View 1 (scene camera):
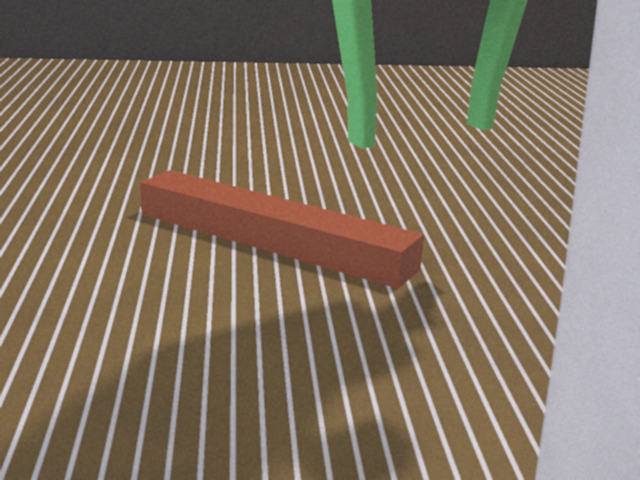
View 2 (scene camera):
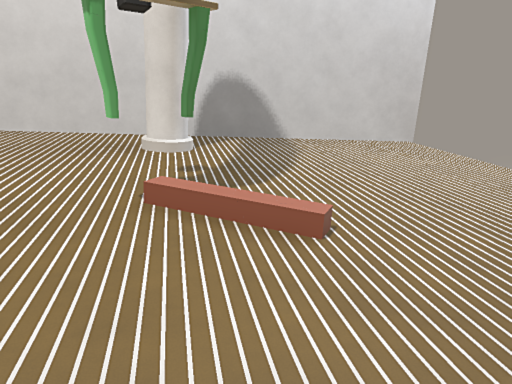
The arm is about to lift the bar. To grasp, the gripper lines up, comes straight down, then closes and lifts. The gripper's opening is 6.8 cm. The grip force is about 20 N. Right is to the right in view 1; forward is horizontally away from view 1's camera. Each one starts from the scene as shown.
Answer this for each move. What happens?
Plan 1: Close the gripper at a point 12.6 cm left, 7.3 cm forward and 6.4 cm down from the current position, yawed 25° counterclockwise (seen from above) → It's held firmly, and lifts cleanly.
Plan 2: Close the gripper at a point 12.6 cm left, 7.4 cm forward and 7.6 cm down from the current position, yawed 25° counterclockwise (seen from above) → It's held firmly, and lifts cleanly.
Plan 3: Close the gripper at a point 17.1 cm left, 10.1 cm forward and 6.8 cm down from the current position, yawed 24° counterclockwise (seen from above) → The fingers miss it, and close on air.
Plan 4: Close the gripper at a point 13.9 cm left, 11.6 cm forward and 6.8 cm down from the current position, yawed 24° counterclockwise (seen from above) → A finger hits the bar on the way in.
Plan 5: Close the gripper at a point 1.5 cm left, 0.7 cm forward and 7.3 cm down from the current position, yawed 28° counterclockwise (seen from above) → It's held firmly, and lifts cleanly.
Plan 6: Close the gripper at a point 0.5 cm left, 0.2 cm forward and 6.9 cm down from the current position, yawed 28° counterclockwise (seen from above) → It's held firmly, and lifts cleanly.
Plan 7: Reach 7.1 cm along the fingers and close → It slips out as the fingers close.
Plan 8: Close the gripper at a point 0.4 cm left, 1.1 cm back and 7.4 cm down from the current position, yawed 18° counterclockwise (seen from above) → A finger catches its edge, and pushes it aside.
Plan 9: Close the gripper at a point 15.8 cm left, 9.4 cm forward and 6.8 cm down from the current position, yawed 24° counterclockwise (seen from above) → It's held firmly, and lifts cleanly.
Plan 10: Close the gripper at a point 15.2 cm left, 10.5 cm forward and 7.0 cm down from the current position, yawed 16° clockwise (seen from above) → It slips out as the fingers close.
